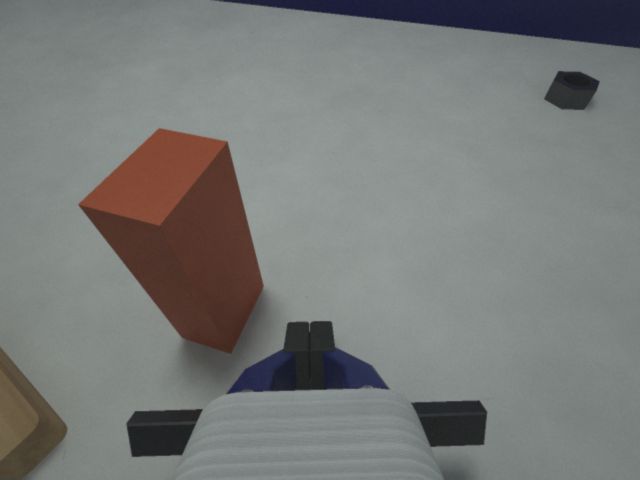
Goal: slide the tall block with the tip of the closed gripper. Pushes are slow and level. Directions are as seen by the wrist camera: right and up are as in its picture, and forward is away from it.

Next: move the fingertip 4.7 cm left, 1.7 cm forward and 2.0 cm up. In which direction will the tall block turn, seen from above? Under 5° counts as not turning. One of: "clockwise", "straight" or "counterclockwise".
counterclockwise
